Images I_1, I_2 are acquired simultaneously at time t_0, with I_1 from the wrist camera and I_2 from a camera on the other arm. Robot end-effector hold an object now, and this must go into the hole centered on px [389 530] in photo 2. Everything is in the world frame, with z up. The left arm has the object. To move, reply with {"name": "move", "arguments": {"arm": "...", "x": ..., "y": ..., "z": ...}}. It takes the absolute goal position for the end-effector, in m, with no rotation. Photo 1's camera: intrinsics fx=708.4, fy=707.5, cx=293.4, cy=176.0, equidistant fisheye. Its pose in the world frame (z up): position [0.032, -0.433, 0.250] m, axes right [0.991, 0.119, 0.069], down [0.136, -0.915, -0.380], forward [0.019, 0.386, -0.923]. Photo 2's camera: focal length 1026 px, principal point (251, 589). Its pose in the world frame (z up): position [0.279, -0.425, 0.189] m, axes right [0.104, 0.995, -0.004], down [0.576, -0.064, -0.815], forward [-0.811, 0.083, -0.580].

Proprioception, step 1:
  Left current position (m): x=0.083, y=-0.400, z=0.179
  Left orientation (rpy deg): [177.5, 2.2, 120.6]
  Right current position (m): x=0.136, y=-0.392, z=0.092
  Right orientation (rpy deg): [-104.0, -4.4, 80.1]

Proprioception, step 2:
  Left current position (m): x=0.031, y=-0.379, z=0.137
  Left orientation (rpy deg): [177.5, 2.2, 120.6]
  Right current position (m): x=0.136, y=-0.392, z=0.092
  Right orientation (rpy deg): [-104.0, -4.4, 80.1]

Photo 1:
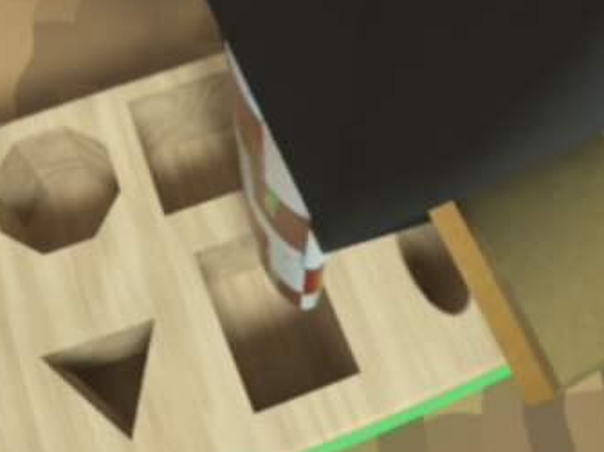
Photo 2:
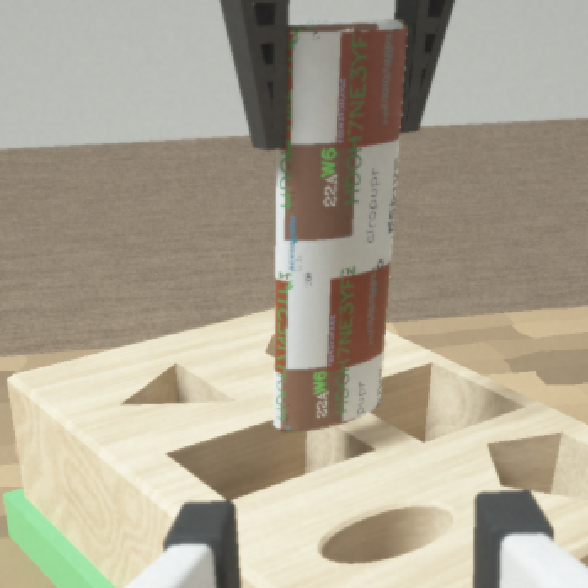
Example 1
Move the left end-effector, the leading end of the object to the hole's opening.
{"name": "move", "arguments": {"arm": "left", "x": 0.074, "y": -0.371, "z": 0.127}}

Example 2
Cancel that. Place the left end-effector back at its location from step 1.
{"name": "move", "arguments": {"arm": "left", "x": 0.083, "y": -0.400, "z": 0.179}}
